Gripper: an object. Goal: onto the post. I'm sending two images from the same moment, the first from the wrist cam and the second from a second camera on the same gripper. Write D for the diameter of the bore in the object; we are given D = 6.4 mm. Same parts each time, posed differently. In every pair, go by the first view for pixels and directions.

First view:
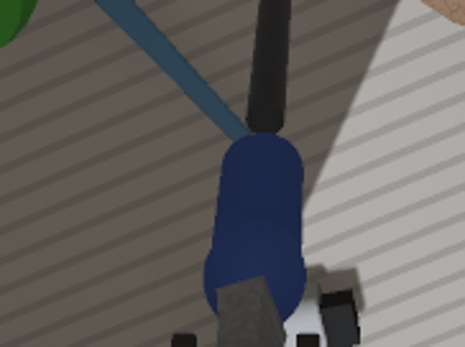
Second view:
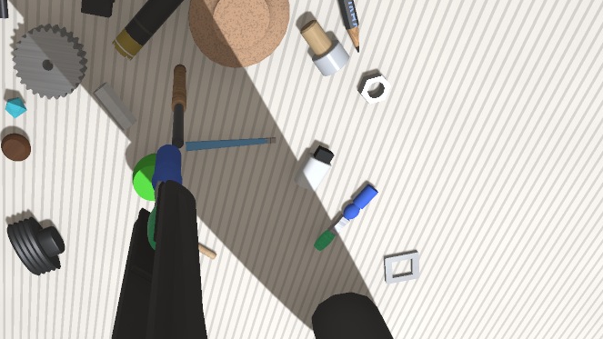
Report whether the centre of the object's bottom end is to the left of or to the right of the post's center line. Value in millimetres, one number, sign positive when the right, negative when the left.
0

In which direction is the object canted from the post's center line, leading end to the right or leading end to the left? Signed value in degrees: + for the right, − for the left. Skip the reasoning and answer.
0

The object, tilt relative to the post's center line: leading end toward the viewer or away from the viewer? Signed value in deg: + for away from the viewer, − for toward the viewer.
0

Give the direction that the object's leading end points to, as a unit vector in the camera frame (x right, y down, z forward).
[-0.01, -0.33, 0.94]

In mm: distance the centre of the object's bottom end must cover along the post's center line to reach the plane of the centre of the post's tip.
24 mm

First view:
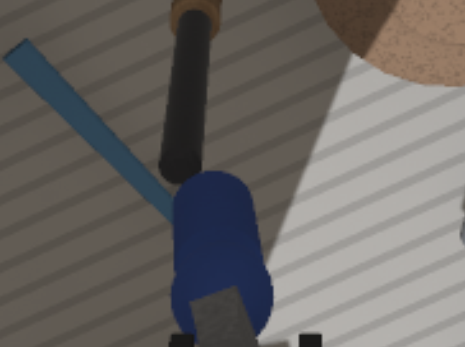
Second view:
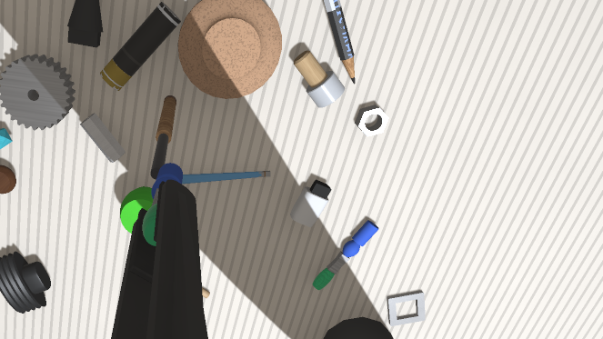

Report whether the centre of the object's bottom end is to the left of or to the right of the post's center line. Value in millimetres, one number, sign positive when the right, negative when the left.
+5

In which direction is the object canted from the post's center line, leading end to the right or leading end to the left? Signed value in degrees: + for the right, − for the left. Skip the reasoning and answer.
-3

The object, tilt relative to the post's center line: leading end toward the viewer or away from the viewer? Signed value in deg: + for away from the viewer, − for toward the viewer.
+4

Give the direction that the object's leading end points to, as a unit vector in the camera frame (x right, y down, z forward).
[-0.12, -0.21, 0.97]

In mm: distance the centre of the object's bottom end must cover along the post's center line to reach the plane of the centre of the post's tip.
2 mm

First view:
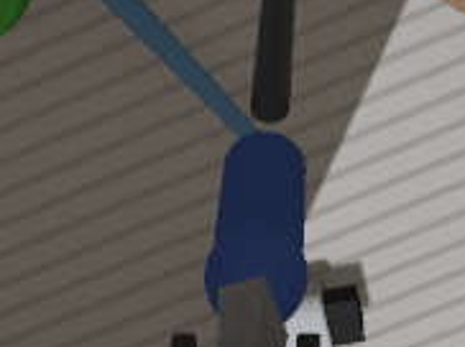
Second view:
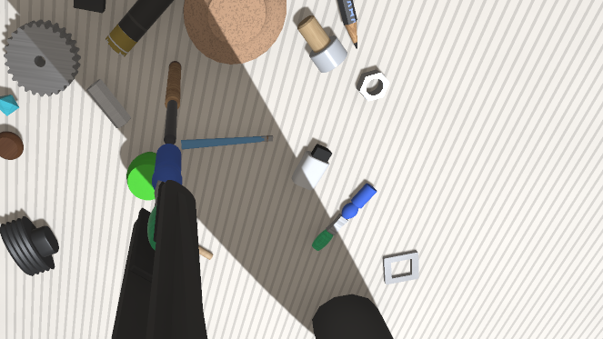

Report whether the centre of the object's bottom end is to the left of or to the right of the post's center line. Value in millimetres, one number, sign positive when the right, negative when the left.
0

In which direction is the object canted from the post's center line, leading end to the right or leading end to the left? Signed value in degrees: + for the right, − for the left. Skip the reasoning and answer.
0

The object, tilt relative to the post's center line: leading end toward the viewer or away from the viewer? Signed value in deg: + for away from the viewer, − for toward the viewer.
0

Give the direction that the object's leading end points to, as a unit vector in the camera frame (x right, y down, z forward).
[0.00, -0.33, 0.94]

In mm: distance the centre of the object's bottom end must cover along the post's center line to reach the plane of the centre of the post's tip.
18 mm

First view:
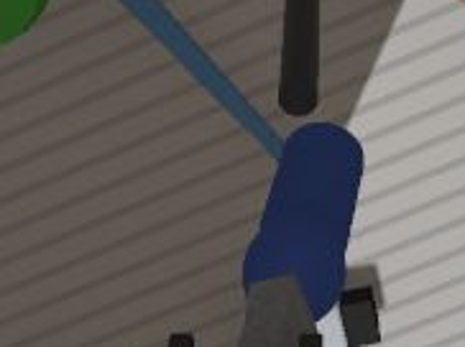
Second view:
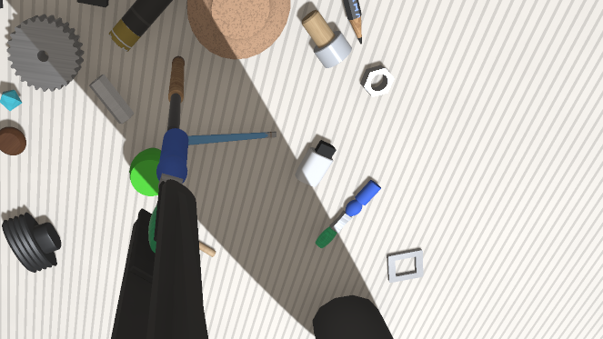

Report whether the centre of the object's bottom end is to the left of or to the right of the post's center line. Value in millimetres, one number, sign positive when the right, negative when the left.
+4

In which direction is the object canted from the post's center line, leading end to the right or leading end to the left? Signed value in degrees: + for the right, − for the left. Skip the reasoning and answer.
+7

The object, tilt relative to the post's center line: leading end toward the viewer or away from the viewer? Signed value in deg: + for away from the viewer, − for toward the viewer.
-3

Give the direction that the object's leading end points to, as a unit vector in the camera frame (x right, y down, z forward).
[0.13, -0.36, 0.92]

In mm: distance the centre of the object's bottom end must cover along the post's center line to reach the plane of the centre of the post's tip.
19 mm

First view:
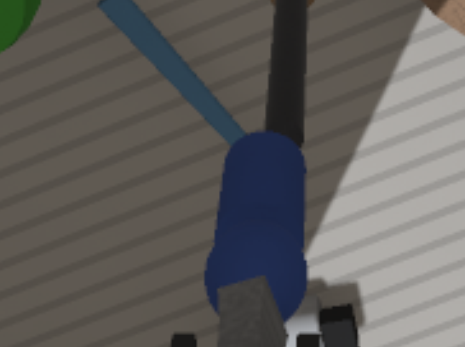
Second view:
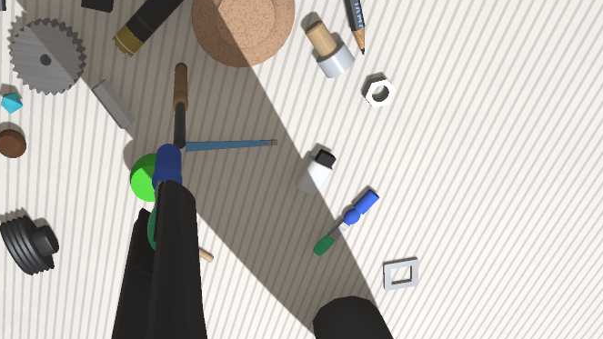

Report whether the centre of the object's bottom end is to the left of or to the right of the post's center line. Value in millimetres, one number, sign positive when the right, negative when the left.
-2

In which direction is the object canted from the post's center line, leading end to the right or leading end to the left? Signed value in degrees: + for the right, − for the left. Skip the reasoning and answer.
0

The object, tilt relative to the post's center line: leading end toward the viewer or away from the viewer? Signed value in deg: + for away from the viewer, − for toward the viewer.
0

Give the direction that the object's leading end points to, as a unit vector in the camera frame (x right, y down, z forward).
[0.00, -0.33, 0.94]

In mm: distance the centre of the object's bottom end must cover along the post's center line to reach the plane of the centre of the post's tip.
15 mm

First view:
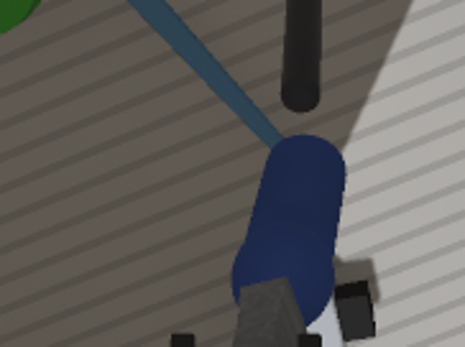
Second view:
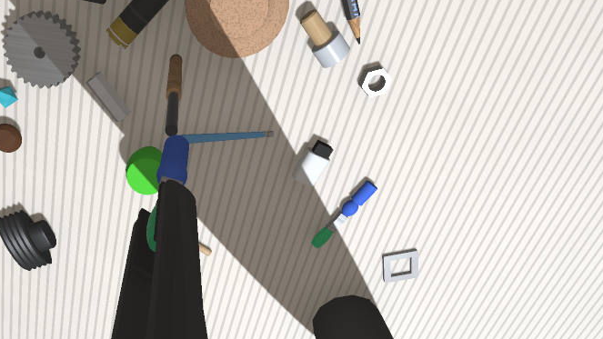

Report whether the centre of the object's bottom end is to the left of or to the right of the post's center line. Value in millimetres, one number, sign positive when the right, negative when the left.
+1

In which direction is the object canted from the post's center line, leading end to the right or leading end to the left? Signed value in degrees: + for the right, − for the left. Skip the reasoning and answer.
+5

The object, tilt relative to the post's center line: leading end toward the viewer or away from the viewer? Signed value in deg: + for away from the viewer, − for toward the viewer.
0

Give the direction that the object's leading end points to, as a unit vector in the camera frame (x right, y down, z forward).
[0.09, -0.32, 0.94]

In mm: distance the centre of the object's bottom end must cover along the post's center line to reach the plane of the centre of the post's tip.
17 mm
